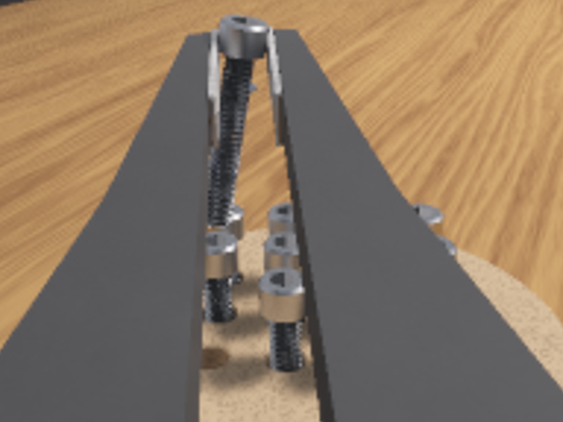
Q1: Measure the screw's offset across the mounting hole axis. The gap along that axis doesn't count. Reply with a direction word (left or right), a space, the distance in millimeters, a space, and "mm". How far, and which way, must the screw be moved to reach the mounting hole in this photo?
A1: left 2.5 mm

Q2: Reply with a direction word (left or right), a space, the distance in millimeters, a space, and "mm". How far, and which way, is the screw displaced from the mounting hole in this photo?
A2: right 2.5 mm

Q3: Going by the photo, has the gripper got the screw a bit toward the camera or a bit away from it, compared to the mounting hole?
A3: A bit away from the camera, 8.6 mm.

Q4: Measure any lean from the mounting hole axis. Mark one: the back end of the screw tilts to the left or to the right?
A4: right

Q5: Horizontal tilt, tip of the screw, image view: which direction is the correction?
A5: Right

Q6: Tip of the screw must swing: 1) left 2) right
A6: 2

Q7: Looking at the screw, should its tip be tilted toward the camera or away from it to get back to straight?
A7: toward
